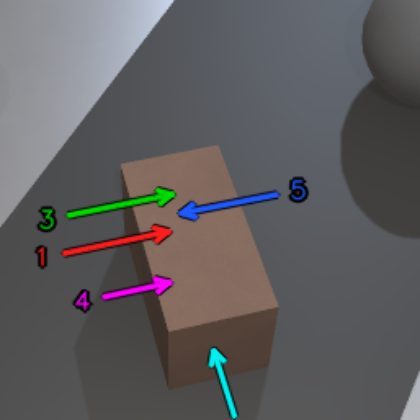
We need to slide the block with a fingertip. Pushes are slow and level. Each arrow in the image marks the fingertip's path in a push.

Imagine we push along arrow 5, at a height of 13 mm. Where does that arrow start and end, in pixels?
From (276, 194) to (181, 213)

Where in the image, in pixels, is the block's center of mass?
(194, 264)

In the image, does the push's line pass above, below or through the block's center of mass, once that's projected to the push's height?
Above it

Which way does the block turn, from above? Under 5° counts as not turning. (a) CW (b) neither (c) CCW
c
